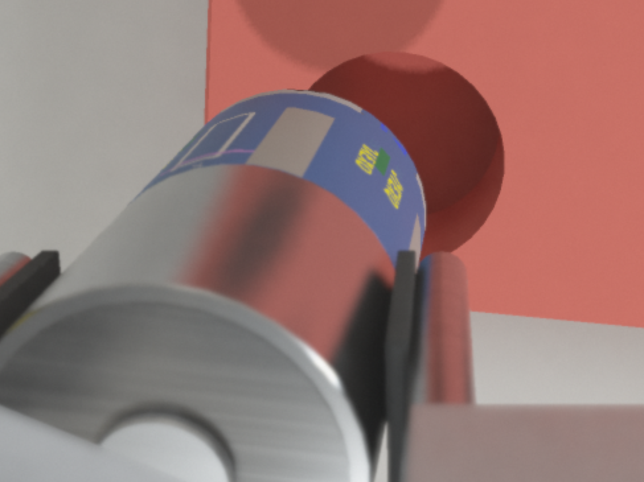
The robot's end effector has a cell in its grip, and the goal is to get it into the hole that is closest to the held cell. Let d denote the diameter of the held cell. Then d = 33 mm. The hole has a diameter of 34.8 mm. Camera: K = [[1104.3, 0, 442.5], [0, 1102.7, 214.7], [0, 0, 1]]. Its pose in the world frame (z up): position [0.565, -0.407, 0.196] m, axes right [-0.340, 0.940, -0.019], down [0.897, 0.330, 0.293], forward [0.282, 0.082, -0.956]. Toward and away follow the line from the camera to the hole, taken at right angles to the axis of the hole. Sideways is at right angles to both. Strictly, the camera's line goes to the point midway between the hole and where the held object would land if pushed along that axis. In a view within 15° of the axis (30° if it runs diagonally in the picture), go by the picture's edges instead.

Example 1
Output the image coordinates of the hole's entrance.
(393, 162)
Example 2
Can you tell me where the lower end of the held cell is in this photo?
(300, 211)
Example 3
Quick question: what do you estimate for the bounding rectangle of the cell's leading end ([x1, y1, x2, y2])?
[177, 88, 425, 324]
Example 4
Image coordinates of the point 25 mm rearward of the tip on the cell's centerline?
(260, 289)
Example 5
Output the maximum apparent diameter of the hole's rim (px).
222
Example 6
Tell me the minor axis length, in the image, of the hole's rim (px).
213
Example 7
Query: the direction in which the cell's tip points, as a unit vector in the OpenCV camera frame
[0.06, -0.35, 0.94]
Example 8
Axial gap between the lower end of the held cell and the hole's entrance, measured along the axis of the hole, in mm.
Unclear when looking along the axis: probably 21 to 39 mm. A look from the side would settle it.
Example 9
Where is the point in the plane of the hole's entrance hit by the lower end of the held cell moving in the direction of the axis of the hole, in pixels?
(327, 156)
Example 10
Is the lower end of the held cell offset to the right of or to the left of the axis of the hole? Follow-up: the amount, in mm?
10.0 mm left
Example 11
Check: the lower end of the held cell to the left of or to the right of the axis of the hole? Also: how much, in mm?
10.0 mm left
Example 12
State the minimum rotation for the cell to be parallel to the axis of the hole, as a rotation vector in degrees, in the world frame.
[-1, -4, 0]
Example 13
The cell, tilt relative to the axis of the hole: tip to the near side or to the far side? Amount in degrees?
4° to the near side
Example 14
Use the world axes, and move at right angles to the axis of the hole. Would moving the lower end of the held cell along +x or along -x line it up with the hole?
-x
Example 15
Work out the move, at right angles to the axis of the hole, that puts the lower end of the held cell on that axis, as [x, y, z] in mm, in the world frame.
[-2.7, 10.0, 0.0]
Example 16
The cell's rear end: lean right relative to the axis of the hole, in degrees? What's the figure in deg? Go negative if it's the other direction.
-1
